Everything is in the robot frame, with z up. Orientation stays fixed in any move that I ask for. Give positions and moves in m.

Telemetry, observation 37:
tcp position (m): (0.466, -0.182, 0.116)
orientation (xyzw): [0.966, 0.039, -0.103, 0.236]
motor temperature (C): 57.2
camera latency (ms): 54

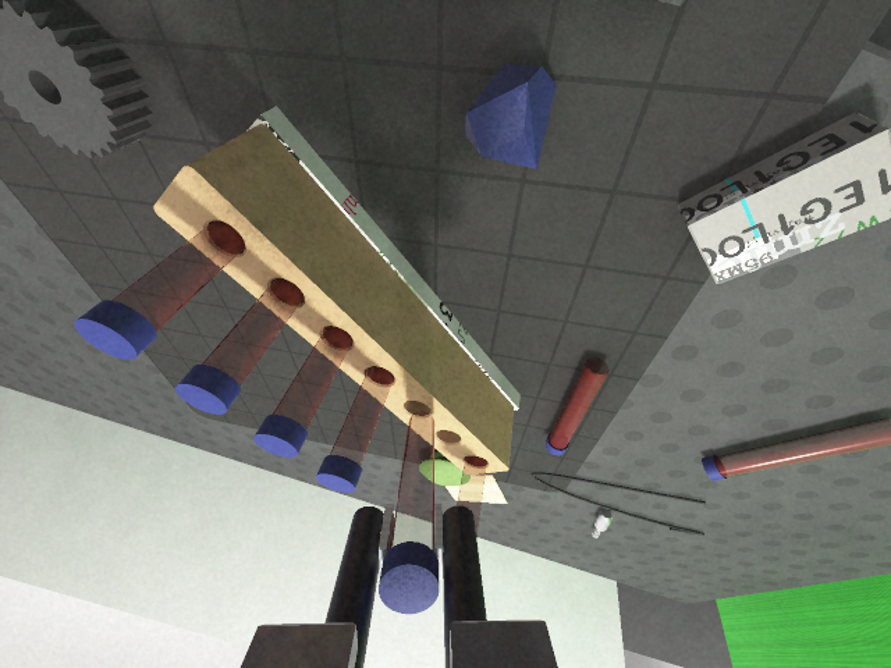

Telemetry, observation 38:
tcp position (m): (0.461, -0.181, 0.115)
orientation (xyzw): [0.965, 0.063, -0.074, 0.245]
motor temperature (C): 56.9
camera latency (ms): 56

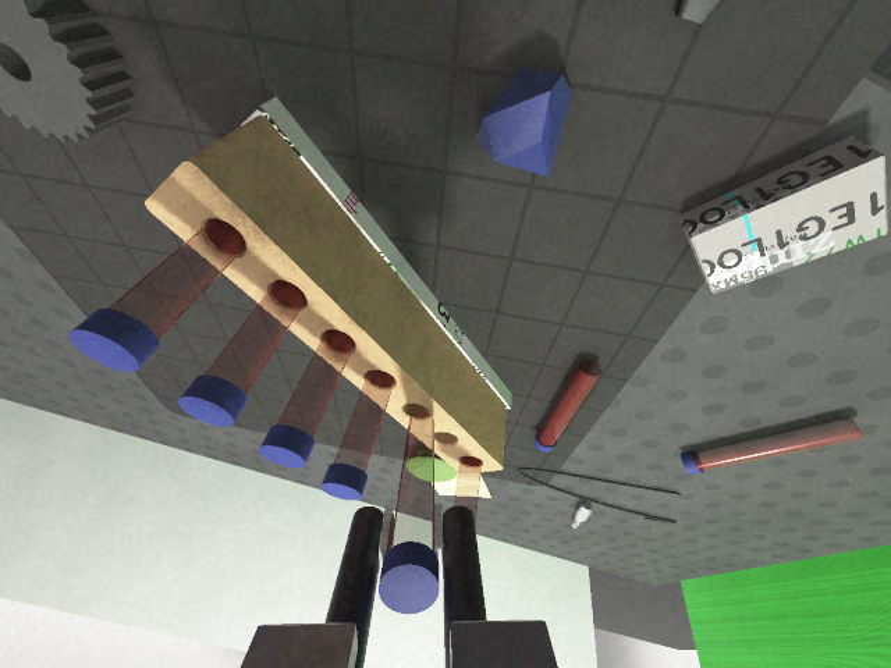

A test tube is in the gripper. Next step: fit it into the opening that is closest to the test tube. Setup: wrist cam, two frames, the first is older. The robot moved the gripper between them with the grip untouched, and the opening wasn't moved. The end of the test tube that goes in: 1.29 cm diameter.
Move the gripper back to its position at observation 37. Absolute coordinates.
(0.466, -0.182, 0.116)

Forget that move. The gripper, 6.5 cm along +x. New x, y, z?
(0.526, -0.181, 0.115)
